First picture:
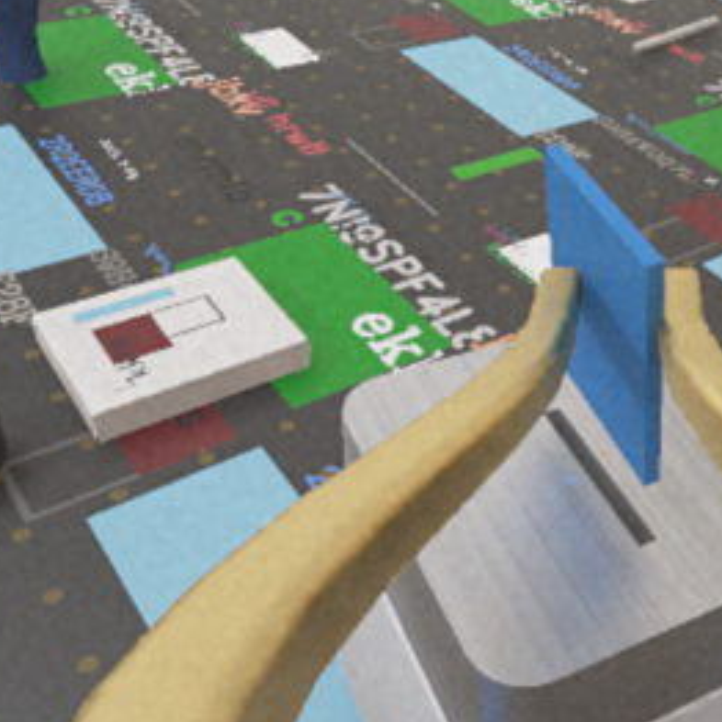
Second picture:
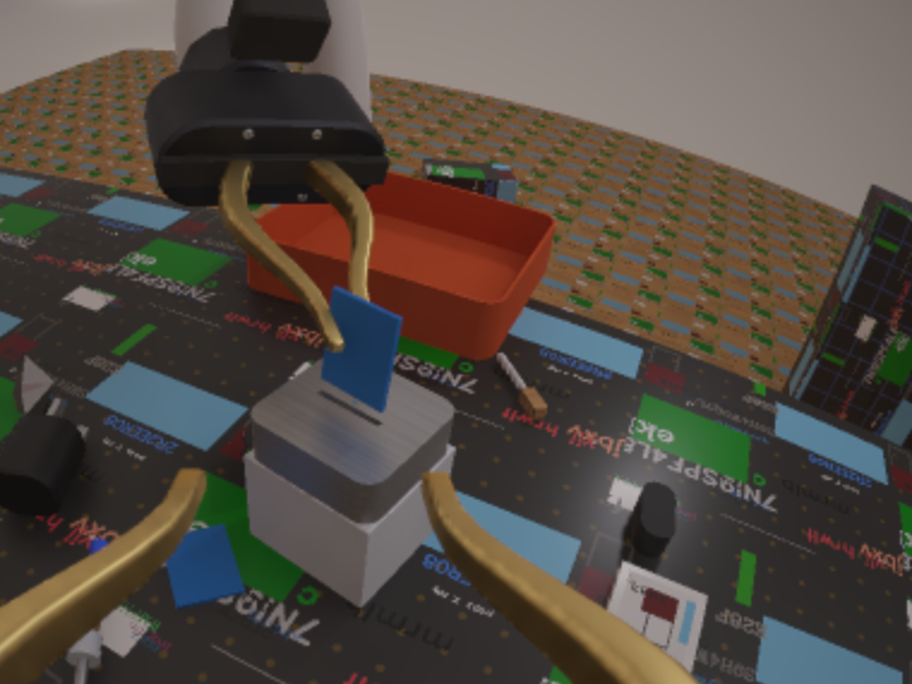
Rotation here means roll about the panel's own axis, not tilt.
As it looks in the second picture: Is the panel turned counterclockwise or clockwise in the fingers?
Counterclockwise

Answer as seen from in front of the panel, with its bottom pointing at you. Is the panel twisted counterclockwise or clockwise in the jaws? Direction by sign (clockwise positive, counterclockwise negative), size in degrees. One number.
28.2

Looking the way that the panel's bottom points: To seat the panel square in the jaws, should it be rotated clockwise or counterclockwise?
Clockwise

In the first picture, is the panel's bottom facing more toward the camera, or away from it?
Away

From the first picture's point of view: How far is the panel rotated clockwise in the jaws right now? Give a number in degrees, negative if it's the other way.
-28.2
